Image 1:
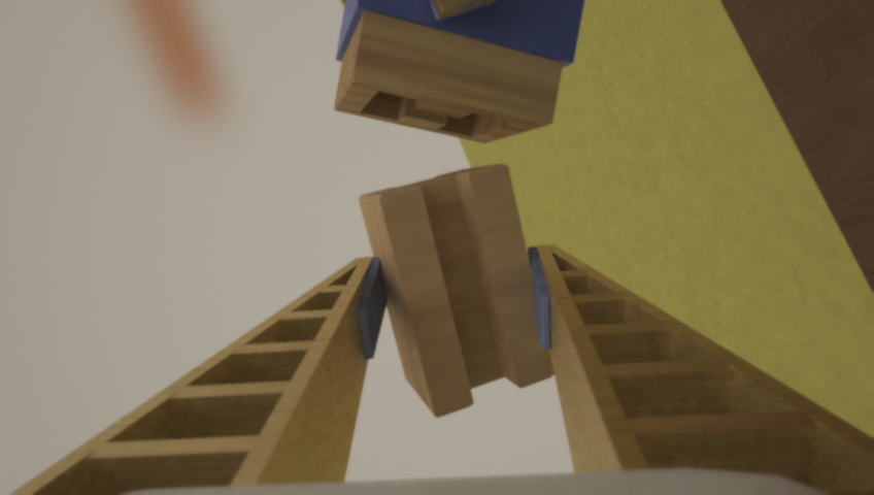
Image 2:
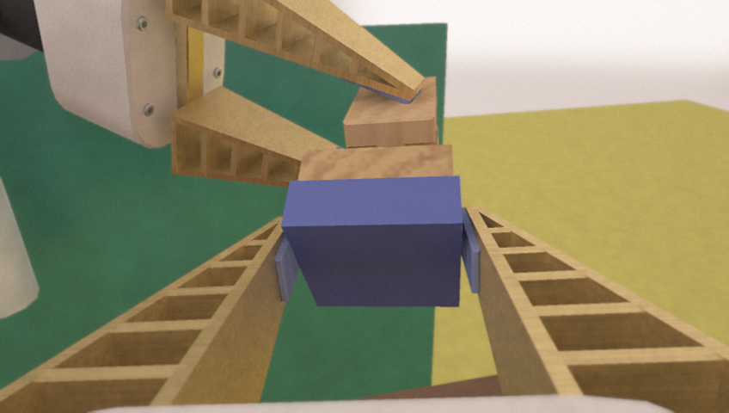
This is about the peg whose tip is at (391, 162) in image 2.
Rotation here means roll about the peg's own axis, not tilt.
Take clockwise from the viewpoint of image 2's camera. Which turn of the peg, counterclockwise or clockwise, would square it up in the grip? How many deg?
20° clockwise
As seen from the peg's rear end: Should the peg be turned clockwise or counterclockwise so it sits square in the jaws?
counterclockwise
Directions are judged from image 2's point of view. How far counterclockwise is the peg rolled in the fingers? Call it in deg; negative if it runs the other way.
+20
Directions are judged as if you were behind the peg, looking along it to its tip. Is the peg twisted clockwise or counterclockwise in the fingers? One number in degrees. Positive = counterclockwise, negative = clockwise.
-20
